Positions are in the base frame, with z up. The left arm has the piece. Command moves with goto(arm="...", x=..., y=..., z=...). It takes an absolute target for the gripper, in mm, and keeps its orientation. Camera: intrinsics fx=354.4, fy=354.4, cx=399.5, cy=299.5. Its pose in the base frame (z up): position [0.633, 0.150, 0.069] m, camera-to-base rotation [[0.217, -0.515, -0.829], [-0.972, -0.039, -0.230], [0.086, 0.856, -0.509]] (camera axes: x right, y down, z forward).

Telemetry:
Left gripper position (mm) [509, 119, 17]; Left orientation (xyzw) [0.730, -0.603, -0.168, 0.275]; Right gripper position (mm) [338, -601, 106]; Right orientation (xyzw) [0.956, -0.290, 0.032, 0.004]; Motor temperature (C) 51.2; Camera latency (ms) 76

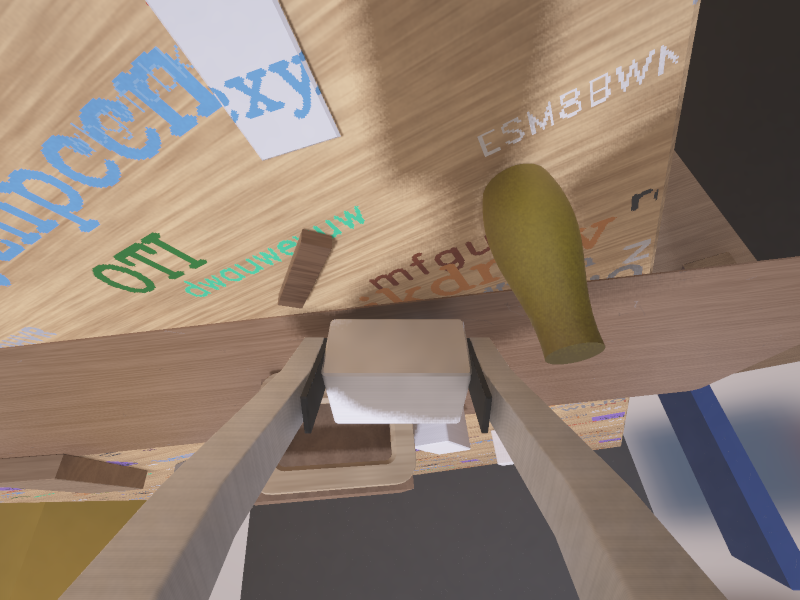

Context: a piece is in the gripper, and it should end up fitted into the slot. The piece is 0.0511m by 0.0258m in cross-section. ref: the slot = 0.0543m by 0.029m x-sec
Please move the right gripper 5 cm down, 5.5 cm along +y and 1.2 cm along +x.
goto(arm="right", x=350, y=-546, z=56)
